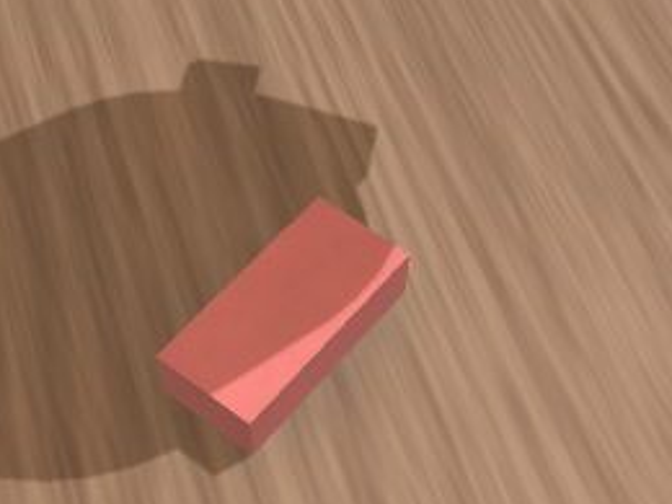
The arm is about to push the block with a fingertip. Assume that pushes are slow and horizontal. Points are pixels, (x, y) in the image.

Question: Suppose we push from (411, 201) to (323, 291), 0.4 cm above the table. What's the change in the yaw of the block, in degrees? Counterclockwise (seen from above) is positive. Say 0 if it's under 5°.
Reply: 0
